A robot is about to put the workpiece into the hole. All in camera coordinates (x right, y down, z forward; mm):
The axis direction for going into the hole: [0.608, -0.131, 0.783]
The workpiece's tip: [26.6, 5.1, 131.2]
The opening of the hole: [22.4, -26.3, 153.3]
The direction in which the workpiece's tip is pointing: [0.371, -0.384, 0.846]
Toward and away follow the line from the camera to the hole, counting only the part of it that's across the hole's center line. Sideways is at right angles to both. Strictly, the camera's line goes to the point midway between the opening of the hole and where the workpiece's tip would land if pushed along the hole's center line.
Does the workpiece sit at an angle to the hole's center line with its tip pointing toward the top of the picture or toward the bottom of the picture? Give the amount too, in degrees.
Up, 16°

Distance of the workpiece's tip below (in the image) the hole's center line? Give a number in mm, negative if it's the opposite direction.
30.6

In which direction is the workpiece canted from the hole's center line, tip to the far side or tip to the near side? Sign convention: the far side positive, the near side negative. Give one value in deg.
12

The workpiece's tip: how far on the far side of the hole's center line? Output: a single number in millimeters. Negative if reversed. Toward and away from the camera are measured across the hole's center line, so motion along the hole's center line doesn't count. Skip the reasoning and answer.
-14.2
